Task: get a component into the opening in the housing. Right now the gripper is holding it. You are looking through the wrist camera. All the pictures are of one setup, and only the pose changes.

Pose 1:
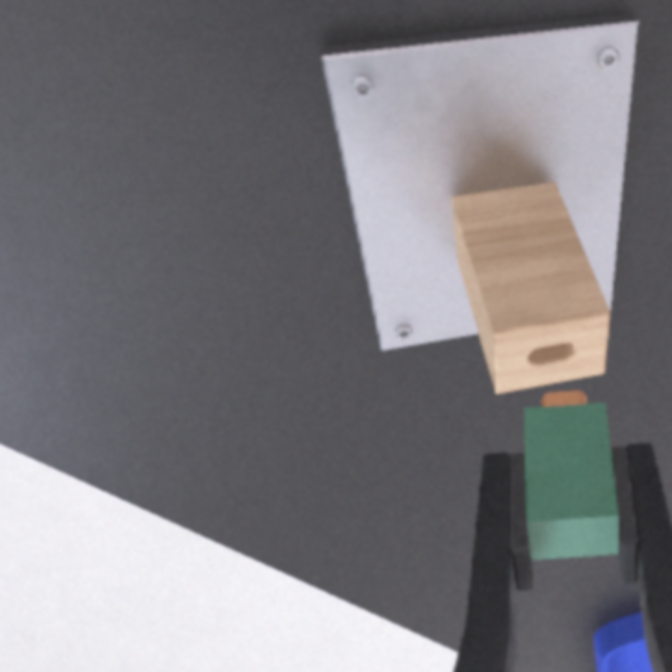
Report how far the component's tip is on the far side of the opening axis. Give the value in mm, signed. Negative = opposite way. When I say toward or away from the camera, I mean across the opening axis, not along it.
-1
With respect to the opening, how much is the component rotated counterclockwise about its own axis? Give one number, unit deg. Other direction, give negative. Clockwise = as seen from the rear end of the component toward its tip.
3.2
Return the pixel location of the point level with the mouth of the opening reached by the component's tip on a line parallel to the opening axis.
(547, 351)

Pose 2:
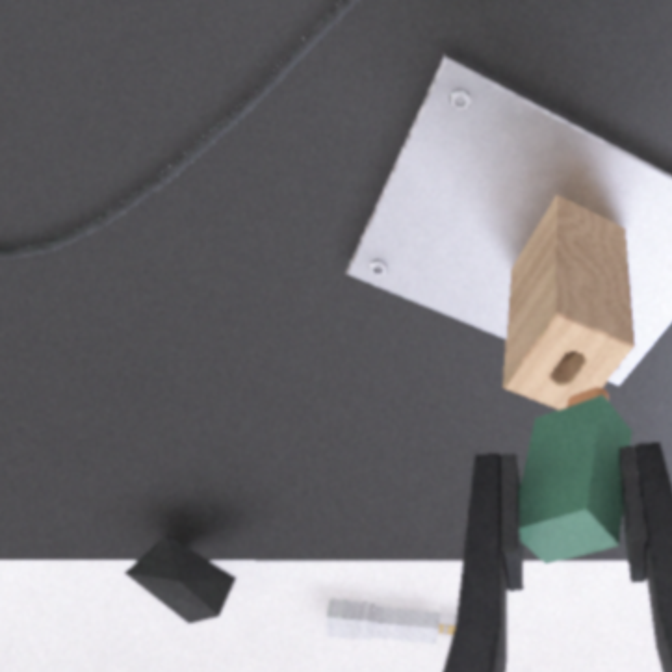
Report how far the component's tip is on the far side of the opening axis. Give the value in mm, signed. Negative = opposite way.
-5
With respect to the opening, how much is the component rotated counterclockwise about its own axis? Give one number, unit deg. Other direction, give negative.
-28.5
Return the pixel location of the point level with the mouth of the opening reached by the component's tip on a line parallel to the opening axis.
(586, 349)

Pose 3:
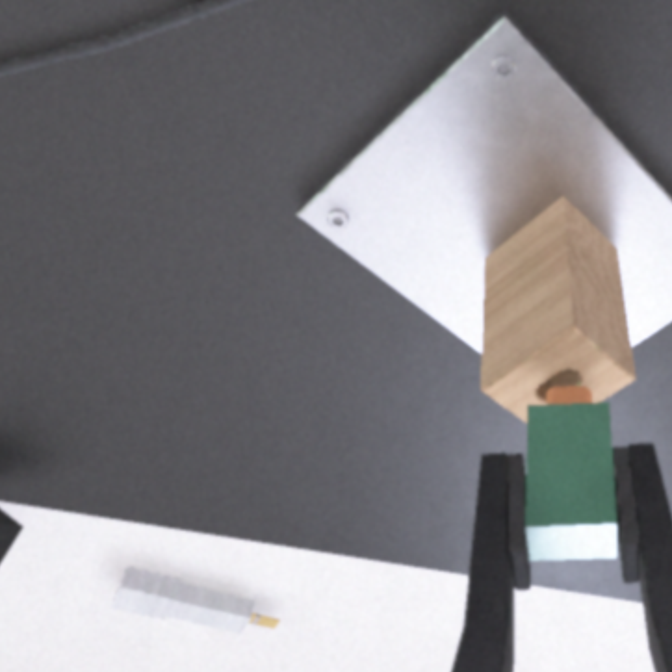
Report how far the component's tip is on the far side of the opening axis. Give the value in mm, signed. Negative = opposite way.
1
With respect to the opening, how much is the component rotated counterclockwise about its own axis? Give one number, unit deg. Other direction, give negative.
-38.8
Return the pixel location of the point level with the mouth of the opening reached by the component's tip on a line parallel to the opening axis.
(568, 388)

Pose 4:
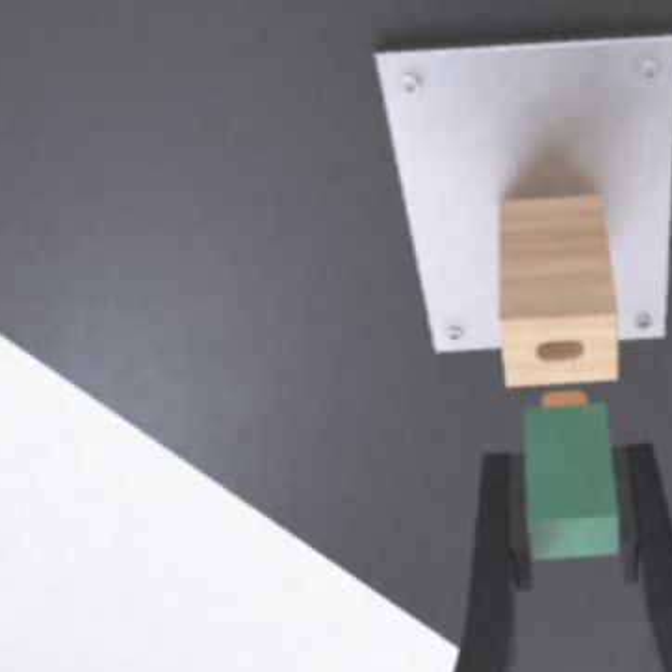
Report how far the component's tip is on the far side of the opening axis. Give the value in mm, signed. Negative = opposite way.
0
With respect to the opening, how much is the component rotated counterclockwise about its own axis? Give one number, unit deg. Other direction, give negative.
0.0
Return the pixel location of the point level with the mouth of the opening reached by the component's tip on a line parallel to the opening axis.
(560, 351)

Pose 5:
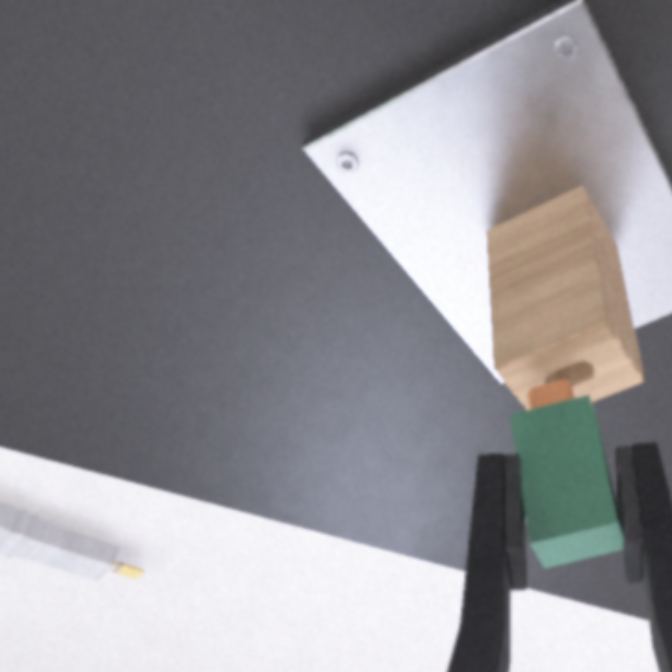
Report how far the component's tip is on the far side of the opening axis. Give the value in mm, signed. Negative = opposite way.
0
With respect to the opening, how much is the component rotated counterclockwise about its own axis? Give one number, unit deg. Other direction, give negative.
-14.0
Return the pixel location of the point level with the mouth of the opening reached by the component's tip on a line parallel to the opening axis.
(548, 379)
